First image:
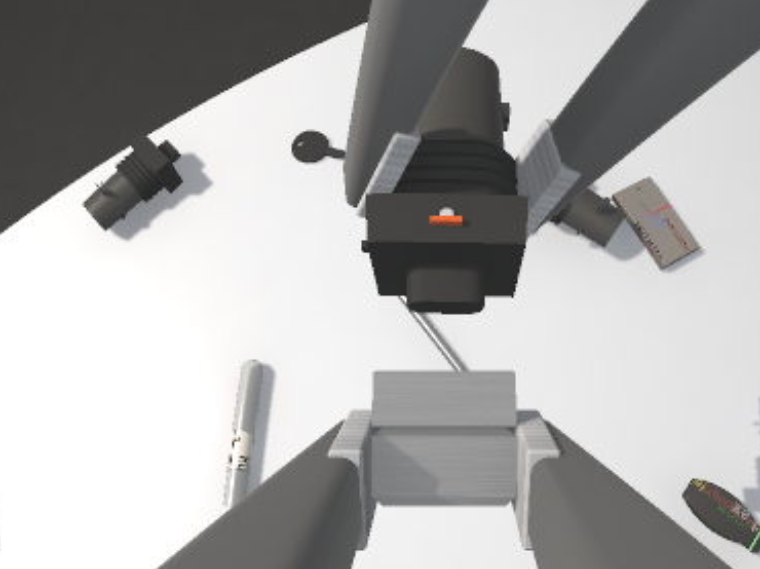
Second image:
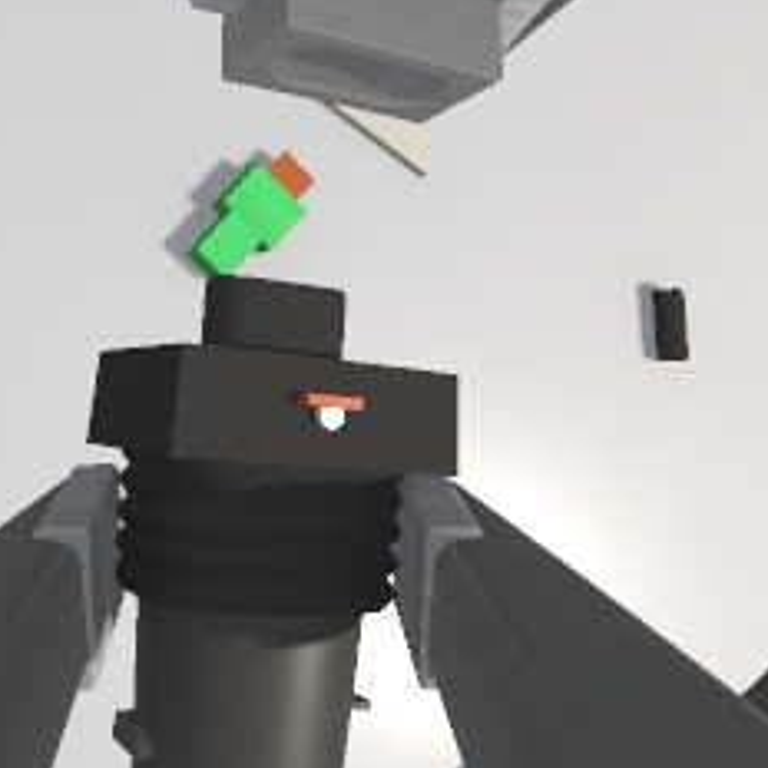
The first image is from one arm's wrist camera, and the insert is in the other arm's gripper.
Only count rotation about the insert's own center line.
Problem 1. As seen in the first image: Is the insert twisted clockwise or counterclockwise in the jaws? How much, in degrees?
counterclockwise, 25°

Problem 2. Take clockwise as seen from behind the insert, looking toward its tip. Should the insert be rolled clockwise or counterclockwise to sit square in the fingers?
counterclockwise

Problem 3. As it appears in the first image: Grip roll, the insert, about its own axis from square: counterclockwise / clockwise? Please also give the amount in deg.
counterclockwise, 25°

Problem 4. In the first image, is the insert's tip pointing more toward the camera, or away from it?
toward

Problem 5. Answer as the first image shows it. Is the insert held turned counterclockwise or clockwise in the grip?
counterclockwise
